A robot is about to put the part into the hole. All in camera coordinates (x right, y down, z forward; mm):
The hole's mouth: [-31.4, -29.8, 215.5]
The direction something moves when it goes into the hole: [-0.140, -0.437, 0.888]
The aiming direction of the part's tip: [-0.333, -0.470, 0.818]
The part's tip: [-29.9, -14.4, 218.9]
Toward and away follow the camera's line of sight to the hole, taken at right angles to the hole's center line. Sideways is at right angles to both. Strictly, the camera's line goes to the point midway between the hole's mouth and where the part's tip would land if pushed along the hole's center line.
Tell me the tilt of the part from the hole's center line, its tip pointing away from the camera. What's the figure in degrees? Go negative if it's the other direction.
-3
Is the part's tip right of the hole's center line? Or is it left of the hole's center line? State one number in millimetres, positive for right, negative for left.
1.3
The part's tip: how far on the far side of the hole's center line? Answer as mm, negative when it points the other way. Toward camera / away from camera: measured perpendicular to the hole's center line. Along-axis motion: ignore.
15.3
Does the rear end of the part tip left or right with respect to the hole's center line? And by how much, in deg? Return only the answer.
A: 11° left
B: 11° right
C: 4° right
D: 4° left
B
